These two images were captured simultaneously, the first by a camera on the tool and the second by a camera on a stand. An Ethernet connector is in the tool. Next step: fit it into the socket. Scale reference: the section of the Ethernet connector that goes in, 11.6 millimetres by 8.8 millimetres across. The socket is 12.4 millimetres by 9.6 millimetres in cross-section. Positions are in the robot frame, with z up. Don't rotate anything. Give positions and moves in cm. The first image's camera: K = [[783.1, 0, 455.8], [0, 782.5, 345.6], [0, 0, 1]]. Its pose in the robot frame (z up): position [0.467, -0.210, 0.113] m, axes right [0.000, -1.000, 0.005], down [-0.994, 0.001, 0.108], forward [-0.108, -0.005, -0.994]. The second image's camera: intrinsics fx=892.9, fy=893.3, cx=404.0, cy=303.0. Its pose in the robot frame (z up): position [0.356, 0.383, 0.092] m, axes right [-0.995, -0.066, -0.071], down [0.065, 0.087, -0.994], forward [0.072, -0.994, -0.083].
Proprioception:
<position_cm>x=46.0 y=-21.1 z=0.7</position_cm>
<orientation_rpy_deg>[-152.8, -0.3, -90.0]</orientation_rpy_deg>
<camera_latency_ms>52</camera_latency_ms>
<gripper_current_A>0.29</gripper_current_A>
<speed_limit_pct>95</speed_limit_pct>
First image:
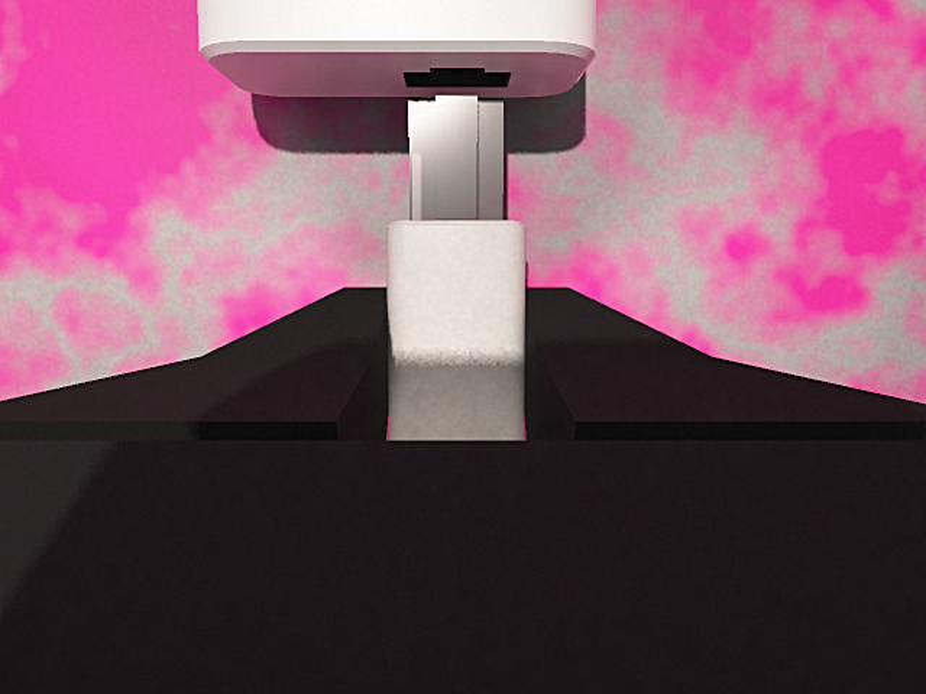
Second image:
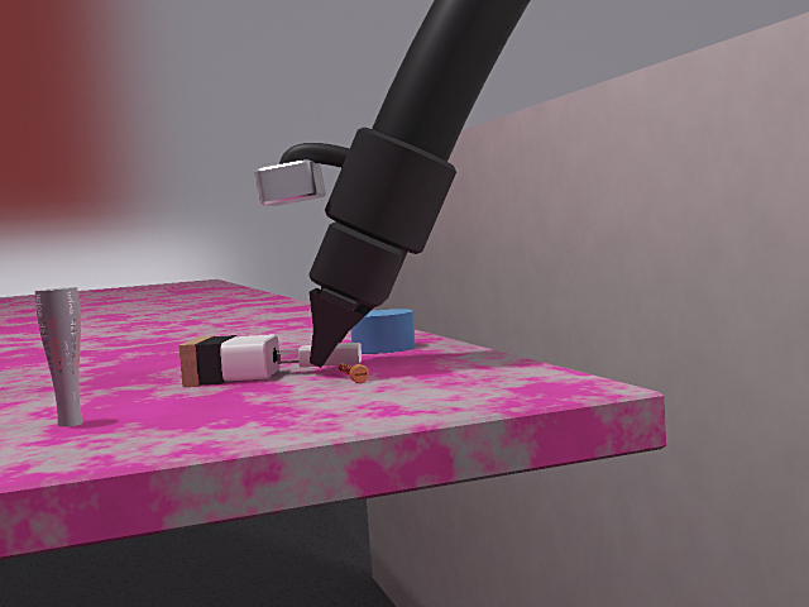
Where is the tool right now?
x=46.0 y=-21.1 z=0.7

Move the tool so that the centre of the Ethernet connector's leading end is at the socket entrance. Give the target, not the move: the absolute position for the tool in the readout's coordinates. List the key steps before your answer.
Now at x=46.0 y=-21.1 z=0.7
Move by x=0.3 y=0.0 z=0.1
x: 46.0 + 0.3 = 46.3
y: -21.1 + 0.0 = -21.1
z: 0.7 + 0.1 = 0.8
=> x=46.3 y=-21.1 z=0.8
